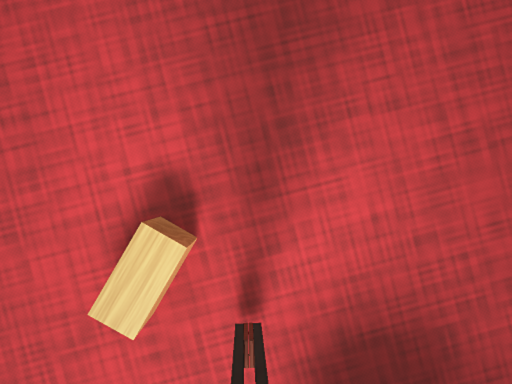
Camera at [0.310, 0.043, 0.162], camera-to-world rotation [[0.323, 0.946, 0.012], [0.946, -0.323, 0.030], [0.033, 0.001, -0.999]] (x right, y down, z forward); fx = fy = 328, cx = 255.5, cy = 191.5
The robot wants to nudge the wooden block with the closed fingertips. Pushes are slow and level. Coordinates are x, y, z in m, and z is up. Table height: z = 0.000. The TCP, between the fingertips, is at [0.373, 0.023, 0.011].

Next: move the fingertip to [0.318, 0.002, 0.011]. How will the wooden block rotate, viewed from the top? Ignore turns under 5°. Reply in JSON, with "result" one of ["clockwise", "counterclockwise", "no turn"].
{"result": "counterclockwise"}
